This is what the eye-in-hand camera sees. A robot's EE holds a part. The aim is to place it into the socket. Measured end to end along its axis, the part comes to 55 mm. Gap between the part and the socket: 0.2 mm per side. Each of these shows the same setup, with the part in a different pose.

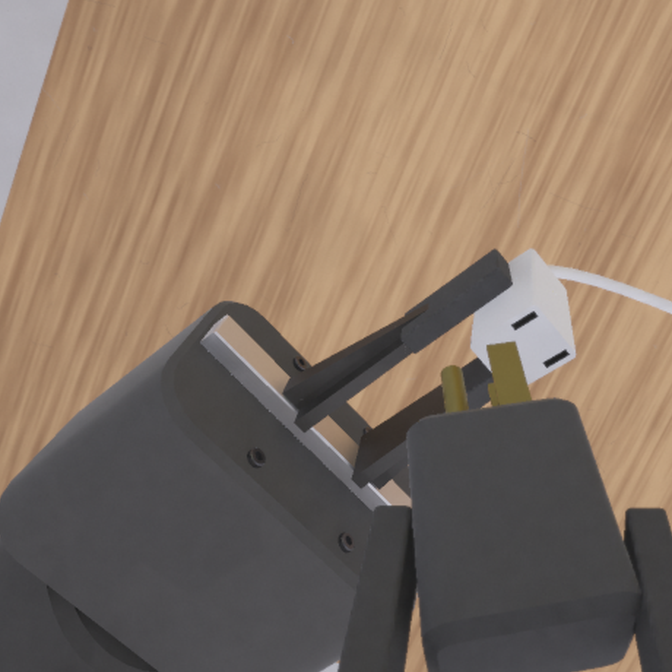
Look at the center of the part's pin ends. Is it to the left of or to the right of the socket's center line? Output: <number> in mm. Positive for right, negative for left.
-10.0
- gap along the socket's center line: 12.0 mm

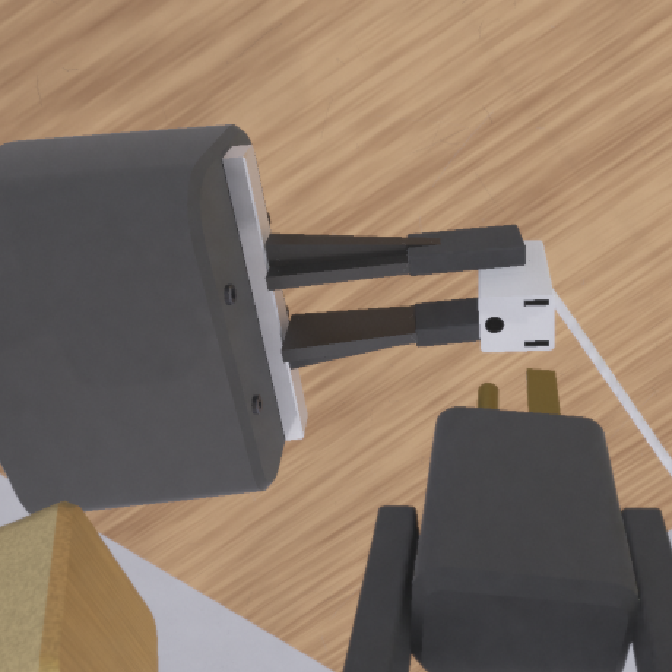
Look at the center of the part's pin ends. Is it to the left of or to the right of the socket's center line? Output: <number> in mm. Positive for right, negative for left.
-2.0
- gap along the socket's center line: 25.3 mm

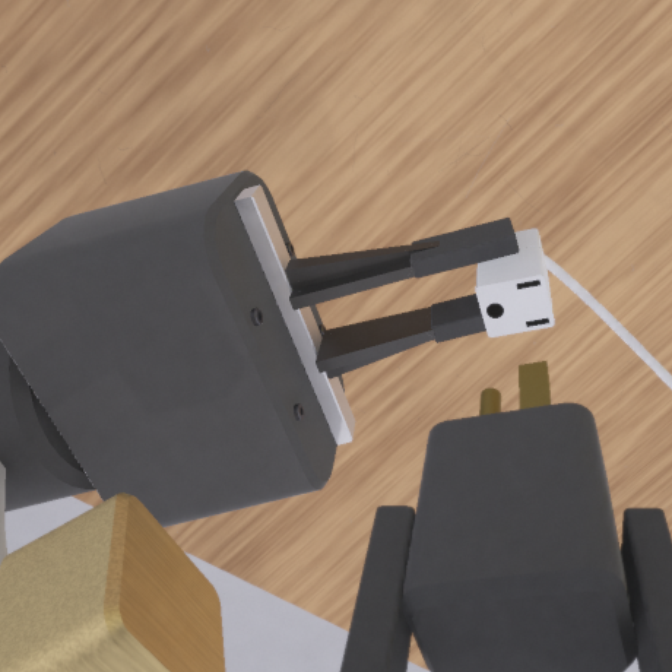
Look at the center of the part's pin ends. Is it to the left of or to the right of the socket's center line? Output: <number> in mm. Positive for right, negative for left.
-0.4
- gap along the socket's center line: 38.7 mm

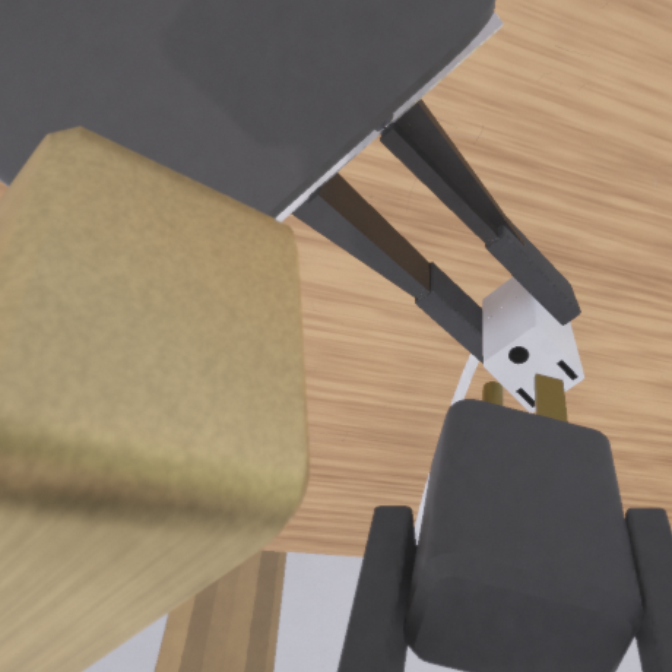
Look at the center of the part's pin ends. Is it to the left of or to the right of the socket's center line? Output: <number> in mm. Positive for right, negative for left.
-4.3
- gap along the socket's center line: 12.0 mm

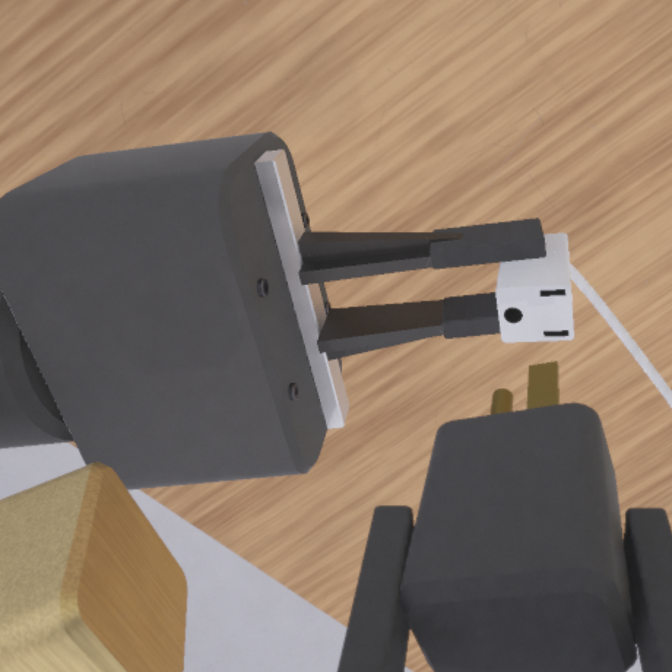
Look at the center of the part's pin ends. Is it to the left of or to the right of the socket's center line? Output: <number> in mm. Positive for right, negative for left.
-0.8
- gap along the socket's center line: 29.4 mm

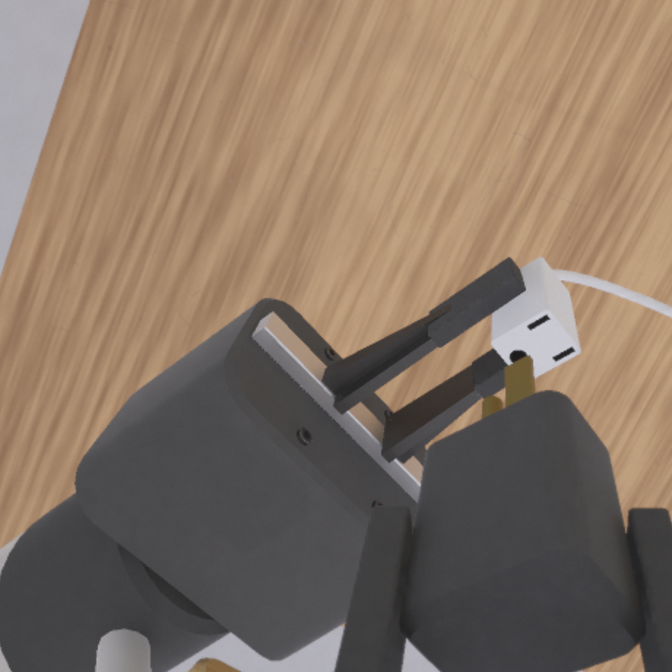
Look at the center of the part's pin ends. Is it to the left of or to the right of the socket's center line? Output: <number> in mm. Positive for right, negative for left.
-5.9
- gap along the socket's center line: 32.4 mm

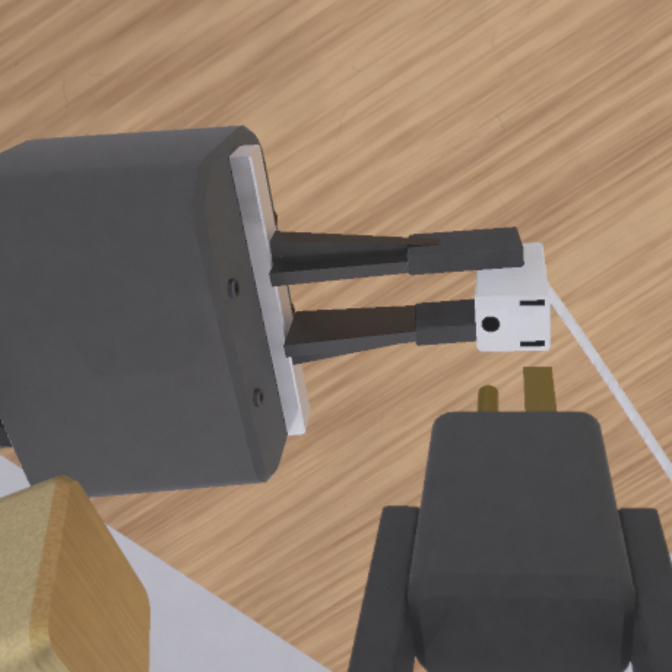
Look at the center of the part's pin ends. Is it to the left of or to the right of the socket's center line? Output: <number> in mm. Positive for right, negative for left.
0.0
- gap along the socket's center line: 27.4 mm

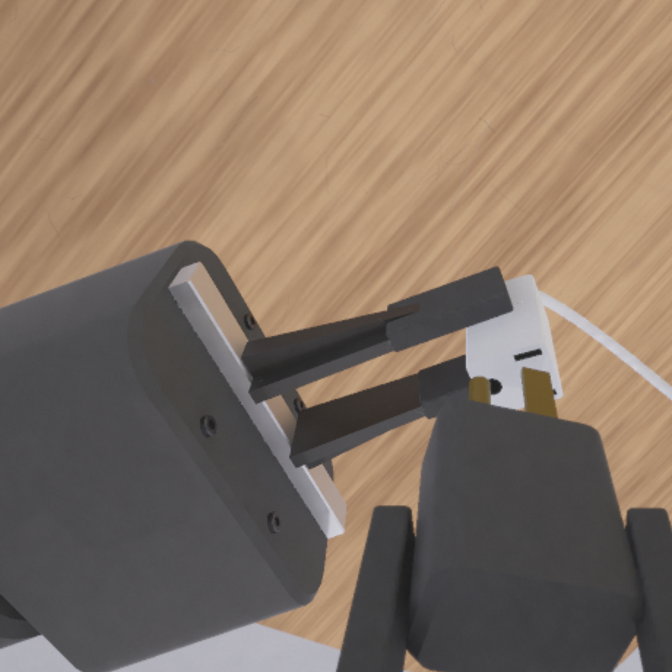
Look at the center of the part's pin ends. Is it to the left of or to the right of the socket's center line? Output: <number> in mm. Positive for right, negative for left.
-2.5
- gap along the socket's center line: 7.9 mm
